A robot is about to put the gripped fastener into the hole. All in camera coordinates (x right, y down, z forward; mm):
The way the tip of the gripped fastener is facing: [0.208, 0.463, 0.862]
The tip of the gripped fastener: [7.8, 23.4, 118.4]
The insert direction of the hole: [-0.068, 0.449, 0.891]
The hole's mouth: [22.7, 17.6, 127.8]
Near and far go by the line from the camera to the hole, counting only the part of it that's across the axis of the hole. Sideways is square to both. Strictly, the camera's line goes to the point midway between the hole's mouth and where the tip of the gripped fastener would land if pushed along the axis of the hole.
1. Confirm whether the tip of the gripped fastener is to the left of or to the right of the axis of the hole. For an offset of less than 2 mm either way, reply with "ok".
Left
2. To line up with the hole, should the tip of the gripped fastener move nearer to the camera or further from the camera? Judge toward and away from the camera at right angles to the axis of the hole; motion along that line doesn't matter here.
Further
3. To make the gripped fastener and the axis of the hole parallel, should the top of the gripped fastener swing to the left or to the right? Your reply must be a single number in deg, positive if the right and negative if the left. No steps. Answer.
14
